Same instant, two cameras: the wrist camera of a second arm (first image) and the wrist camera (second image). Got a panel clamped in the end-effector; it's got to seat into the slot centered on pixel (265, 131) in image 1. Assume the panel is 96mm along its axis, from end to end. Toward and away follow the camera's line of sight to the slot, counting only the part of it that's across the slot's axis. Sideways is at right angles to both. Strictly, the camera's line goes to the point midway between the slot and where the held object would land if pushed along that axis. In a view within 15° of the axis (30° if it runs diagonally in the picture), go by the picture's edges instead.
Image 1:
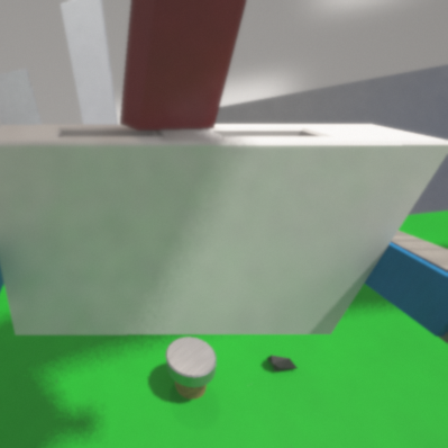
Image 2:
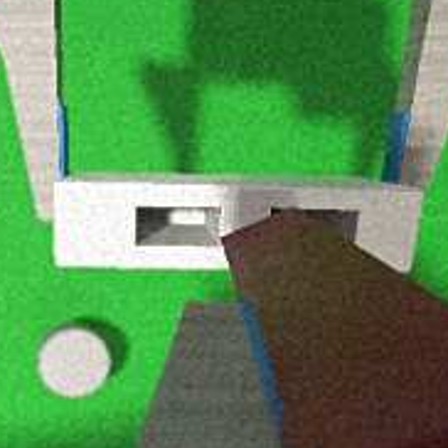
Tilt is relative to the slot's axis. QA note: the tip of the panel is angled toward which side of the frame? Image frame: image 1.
Left
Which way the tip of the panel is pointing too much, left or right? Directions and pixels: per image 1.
It points too much to the left.
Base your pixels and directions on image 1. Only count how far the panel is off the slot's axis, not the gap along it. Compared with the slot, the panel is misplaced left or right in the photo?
Left
